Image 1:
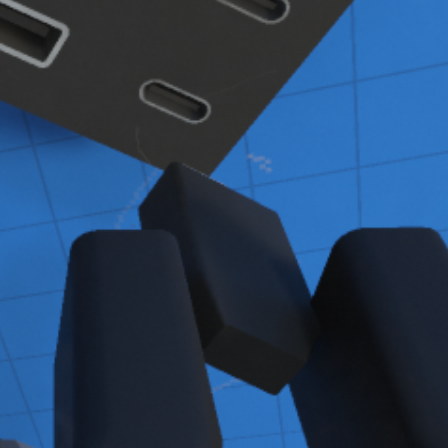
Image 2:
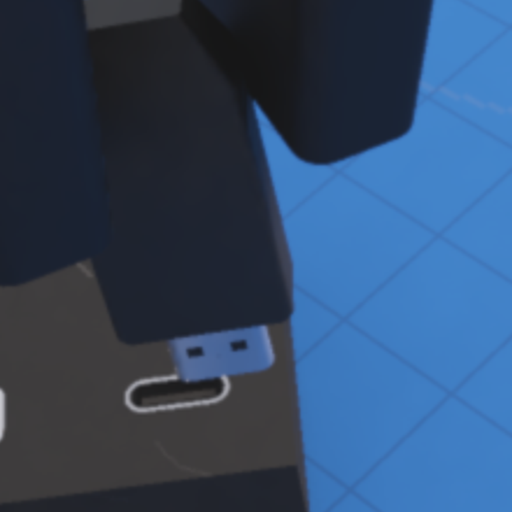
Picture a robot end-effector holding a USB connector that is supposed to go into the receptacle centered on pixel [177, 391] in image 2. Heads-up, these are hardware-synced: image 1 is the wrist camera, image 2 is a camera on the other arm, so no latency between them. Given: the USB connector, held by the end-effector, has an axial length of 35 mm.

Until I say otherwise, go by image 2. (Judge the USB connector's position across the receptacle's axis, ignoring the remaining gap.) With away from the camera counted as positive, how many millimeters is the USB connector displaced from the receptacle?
-4.8 mm
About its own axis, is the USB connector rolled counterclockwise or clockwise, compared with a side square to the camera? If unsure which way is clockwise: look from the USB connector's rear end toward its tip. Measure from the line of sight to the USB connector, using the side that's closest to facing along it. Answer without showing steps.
clockwise
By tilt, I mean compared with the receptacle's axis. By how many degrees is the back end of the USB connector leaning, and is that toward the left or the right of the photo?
2°, toward the left.
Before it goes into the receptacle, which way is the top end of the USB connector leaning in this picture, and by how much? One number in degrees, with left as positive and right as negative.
2°
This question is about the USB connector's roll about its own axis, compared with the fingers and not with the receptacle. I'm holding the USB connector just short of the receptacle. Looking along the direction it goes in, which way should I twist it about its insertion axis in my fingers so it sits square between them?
Counterclockwise
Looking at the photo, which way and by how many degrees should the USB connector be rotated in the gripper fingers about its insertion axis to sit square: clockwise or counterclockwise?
counterclockwise, 27°
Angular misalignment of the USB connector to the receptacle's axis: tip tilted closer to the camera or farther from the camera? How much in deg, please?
closer, 11 degrees
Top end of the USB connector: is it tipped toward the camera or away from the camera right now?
away
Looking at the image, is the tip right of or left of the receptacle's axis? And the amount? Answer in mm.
right, 4.5 mm
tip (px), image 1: (198, 182)
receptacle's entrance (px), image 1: (174, 101)
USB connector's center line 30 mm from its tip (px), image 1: (241, 327)
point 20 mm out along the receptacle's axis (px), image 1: (188, 208)
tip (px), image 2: (225, 367)
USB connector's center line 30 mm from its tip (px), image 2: (138, 68)
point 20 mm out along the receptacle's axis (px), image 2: (135, 245)
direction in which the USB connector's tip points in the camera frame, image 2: [0.17, 0.73, 0.66]
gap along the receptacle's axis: 7.9 mm
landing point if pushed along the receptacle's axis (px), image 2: (238, 421)
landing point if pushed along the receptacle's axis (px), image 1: (193, 142)
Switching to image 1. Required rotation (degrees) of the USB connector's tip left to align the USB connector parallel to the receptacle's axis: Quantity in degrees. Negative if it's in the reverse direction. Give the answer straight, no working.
-4
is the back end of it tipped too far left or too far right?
right
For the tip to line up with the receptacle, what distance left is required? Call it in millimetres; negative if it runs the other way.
+1.5
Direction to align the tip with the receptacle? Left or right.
left
